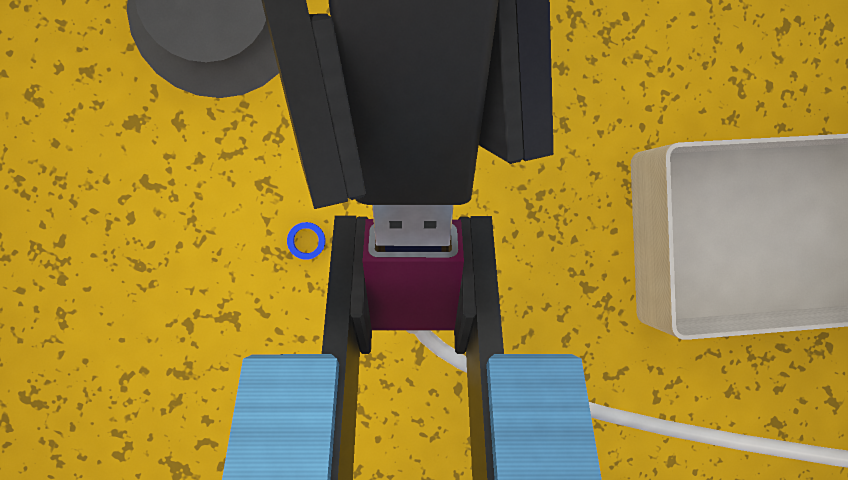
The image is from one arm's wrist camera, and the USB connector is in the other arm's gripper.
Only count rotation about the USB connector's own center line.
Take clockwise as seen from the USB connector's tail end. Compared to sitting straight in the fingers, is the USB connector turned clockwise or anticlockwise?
clockwise
